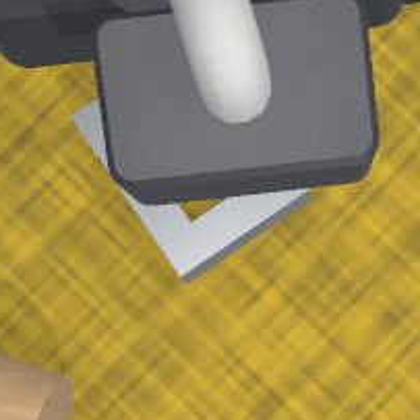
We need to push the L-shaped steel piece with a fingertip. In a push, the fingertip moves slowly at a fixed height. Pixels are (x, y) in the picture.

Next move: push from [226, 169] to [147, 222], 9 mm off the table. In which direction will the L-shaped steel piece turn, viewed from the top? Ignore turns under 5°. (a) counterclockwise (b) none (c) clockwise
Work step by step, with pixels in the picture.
In the picture, it goes mostly left.
The center of mass is at [184, 198].
The push's line passes through the center of mass.
Pushing left, through the center of mass, slides it with almost no turn.
Answer: b
